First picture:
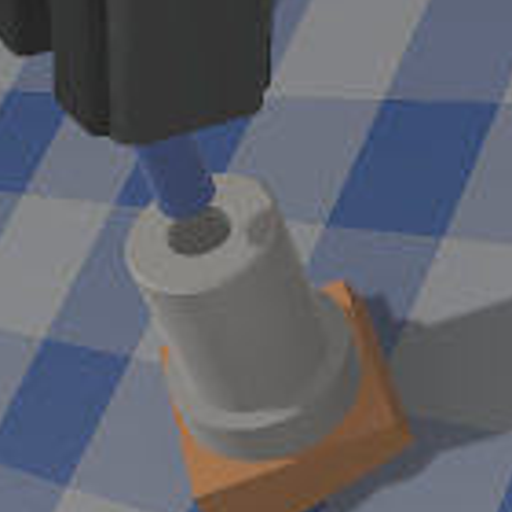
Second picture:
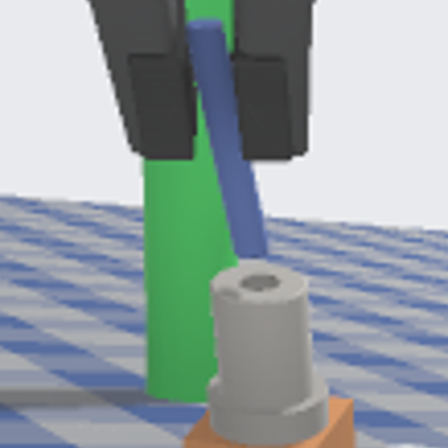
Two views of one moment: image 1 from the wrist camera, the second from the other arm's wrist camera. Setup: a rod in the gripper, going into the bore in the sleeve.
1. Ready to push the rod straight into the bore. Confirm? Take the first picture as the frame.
Not yet. Swing the rod's rear end 7.0 degrees away from the viewer, pivoting on its tip. Shift the rod 1 mm away from the viewer. Then slide it straight in.
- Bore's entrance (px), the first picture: (200, 228)
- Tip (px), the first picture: (187, 197)
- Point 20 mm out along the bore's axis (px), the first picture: (123, 60)
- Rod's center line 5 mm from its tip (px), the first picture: (171, 160)
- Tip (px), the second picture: (252, 253)
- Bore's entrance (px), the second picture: (258, 282)
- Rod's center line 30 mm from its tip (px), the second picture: (208, 47)
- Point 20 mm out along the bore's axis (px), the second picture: (248, 150)
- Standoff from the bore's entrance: 4 mm
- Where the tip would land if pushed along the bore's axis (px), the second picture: (255, 282)
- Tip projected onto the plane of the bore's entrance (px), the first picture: (203, 232)
